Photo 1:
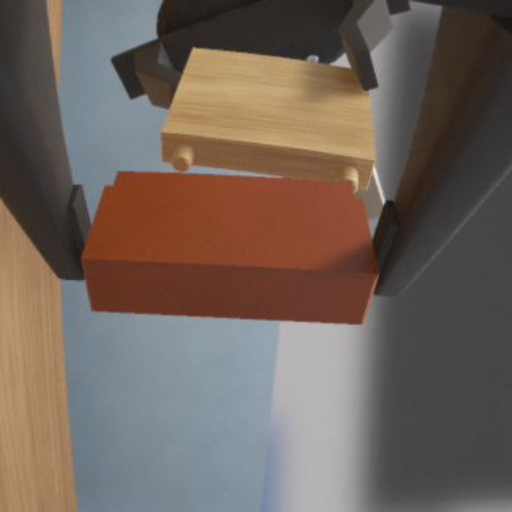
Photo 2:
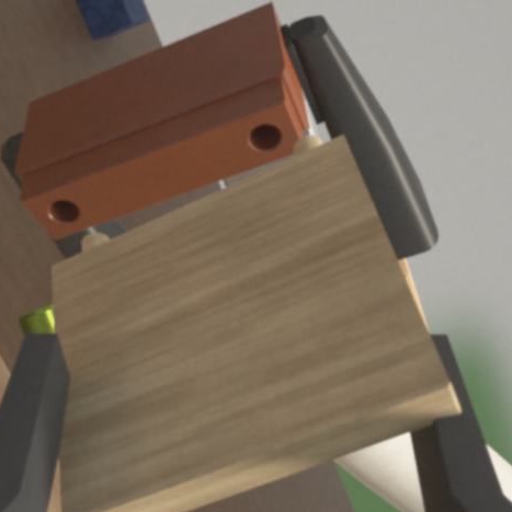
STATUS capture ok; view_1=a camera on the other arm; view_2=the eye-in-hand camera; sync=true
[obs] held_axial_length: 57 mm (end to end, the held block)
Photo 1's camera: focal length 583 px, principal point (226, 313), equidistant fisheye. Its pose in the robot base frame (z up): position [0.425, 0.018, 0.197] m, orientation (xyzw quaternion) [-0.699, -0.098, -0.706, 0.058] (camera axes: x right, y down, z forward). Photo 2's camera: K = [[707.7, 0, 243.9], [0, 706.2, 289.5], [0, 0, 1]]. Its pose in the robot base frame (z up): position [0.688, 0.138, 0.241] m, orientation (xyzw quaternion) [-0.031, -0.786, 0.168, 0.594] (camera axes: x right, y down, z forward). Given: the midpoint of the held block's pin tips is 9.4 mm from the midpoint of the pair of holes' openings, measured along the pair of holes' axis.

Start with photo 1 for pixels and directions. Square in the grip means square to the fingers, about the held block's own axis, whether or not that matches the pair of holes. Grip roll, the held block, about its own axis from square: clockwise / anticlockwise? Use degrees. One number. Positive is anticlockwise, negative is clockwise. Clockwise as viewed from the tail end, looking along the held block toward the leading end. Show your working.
Across its leading end, its midline runs from (171, 165) to (357, 190)
Square in the fingers, that would run from (178, 193) to (357, 160)
So it's rolled about 23° anticlockwise
Final answer: 23

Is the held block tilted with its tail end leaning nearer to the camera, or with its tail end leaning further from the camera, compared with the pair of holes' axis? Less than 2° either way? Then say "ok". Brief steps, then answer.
Leading end at (264, 176)
50 mm back along its center line: (277, 81)
If it were straight, that would be at (262, 93)
The difference has a component of 13.0 px nearer to the camera
At about 2.64 px/mm, that's 13.0 / 2.64 = 4.9 mm
Its tail end leans asin(4.9 / 50) = 6° that way, so its leading end points further from the camera
Final answer: nearer

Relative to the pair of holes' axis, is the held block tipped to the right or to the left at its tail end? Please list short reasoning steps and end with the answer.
Leading end at (264, 176)
50 mm back along its center line: (277, 81)
If it were straight, that would be at (262, 93)
The difference has a component of 14.2 px to the right
At about 3.01 px/mm, that's 14.2 / 3.01 = 4.7 mm
Its tail end leans asin(4.7 / 50) = 5° that way, so its leading end points to the left
Final answer: right

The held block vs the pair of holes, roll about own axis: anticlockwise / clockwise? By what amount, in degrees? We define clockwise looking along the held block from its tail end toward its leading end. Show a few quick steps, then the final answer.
Across its leading end, its midline runs from (171, 165) to (357, 190)
Matched to the pair of holes, that would run from (171, 166) to (358, 188)
So it's rolled about 2° anticlockwise
Final answer: 2° anticlockwise

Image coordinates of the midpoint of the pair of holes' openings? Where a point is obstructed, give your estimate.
(233, 195)

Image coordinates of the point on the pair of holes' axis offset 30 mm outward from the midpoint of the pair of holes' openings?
(236, 135)

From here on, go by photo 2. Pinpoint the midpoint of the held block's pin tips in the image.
(197, 193)

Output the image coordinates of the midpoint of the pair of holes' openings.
(160, 176)

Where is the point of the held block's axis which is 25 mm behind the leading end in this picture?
(220, 295)

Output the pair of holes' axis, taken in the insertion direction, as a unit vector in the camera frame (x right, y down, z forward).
[-0.07, -0.75, 0.66]

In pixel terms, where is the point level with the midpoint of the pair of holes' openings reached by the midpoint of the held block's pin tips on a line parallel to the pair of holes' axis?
(196, 163)

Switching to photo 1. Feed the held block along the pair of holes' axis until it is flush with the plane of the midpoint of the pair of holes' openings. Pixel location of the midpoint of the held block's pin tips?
(264, 197)

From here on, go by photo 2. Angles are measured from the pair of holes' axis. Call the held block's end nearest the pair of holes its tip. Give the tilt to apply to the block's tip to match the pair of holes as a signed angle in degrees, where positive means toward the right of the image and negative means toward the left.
+7°
